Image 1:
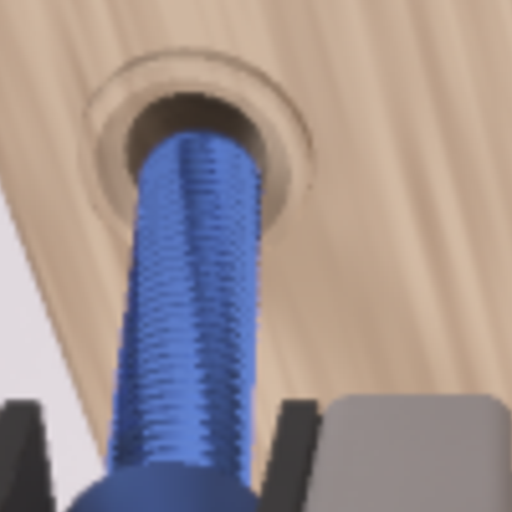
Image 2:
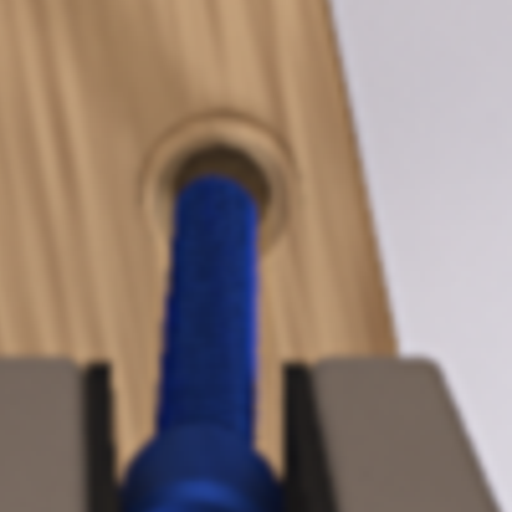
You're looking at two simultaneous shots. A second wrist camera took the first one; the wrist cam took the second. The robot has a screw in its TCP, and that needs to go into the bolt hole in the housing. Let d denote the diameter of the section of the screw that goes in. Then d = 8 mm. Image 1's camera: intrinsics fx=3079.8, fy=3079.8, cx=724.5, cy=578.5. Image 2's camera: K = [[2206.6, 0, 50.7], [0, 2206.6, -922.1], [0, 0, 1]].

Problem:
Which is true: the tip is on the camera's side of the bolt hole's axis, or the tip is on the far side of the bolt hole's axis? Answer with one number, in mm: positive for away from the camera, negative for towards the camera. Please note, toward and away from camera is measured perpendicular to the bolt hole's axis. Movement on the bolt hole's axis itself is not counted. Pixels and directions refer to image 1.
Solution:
0

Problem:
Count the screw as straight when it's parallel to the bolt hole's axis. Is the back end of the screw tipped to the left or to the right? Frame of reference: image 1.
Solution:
right

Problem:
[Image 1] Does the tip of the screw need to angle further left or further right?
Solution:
Further right

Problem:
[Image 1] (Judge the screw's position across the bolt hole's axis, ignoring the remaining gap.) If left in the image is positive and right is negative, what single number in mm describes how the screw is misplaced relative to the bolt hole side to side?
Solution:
-1 mm

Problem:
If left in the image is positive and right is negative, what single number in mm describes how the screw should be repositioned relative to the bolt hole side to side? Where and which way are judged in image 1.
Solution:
+1 mm

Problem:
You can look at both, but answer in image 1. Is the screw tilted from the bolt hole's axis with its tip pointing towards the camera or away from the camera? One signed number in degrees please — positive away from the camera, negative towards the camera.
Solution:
2

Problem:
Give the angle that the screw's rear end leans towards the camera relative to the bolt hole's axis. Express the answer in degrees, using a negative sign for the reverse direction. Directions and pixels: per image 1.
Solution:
2
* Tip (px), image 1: (201, 182)
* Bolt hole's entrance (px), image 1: (193, 168)
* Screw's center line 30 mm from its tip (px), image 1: (182, 426)
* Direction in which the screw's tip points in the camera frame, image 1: [-0.10, -0.56, 0.82]
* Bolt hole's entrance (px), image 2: (222, 203)
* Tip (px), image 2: (214, 216)
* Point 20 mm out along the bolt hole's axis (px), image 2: (240, 318)
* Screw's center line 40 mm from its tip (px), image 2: (203, 480)
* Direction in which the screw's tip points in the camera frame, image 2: [0.10, 0.03, 1.00]
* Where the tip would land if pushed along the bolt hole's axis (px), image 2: (213, 204)
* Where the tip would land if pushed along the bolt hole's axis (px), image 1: (206, 167)

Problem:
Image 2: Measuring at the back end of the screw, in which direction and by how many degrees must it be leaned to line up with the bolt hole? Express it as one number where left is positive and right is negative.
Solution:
-5°

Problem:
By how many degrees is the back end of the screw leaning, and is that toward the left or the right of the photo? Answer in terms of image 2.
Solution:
5°, toward the left.
